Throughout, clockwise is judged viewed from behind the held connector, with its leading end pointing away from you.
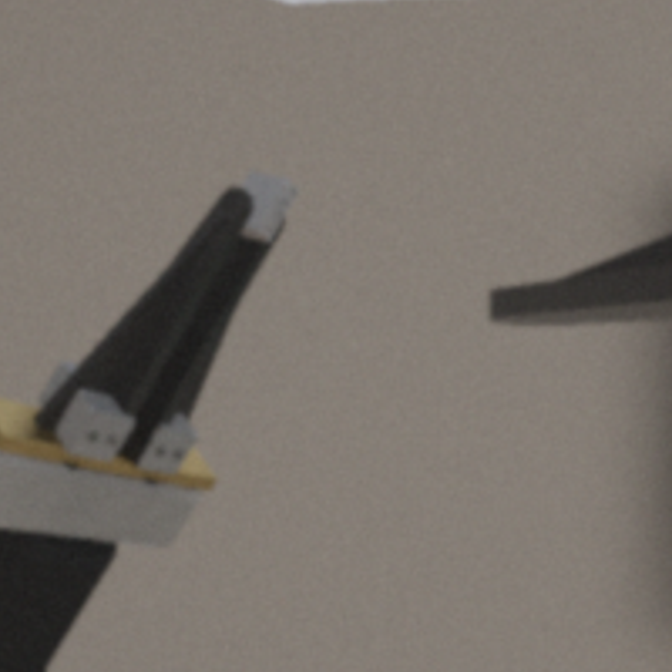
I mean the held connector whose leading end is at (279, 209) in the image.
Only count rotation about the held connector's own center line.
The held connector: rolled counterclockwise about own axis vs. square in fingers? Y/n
yes
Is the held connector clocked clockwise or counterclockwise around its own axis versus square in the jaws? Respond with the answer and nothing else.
counterclockwise
